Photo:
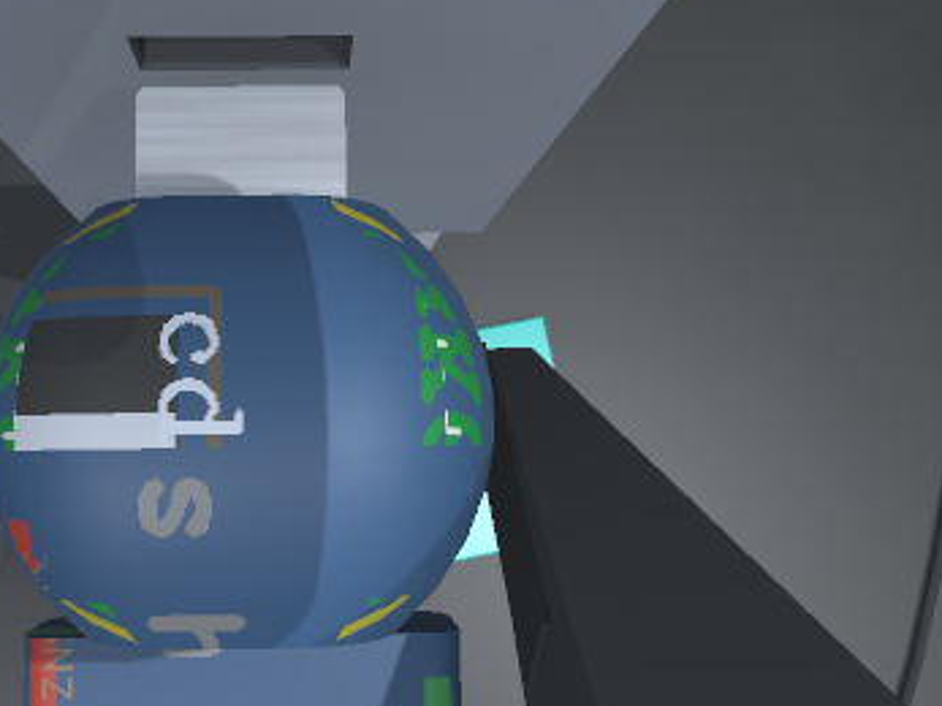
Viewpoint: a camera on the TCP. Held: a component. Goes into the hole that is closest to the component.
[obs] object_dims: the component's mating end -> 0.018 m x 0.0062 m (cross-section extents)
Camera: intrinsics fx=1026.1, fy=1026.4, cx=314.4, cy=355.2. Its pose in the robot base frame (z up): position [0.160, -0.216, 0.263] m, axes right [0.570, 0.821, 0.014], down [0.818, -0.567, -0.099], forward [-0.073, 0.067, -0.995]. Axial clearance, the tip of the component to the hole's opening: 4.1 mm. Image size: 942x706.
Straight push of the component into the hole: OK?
Yes. It's lined up and straight, so push it straight in.
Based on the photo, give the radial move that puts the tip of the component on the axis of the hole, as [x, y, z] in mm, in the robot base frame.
[0.0, 0.0, 0.0]
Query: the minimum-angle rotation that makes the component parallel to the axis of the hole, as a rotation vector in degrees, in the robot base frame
[0, 0, 0]
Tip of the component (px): (242, 98)
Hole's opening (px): (242, 53)
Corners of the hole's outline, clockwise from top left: (132, 39), (347, 37), (344, 67), (144, 68)
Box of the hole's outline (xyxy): [132, 37, 347, 68]
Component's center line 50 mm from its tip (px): (245, 670)
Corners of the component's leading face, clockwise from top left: (141, 86), (339, 85), (337, 108), (151, 109)
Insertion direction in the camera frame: [-0.01, -1.00, 0.10]
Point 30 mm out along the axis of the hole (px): (244, 386)
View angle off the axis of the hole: 68.0°
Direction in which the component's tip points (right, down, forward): [-0.01, -1.00, 0.10]
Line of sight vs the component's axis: 70.3°
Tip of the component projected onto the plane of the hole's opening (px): (242, 53)
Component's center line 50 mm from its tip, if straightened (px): (245, 670)
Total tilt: 0.0°
